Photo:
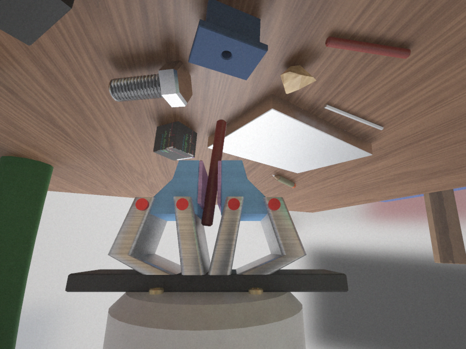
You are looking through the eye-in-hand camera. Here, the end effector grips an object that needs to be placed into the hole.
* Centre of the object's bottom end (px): (221, 121)
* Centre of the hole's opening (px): (226, 55)
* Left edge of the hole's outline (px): (221, 54)
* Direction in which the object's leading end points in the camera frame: [0.12, -0.96, 0.25]
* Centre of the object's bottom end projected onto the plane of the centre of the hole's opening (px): (226, 58)
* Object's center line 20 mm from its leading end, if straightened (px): (218, 160)
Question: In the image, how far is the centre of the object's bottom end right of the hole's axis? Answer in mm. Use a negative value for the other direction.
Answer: 0.2
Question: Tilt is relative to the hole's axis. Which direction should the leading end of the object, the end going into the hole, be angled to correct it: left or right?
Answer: left
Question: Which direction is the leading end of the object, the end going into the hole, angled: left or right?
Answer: right
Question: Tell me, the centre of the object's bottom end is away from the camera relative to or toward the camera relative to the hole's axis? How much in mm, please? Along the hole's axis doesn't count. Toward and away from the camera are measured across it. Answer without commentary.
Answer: 2.3 mm away
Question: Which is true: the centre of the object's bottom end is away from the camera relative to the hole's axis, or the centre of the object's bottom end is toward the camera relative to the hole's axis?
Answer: Away
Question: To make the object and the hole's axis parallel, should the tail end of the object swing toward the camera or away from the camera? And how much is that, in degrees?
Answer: 1 degree toward
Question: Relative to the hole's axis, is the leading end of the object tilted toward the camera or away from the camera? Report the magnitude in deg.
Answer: 1 degree toward
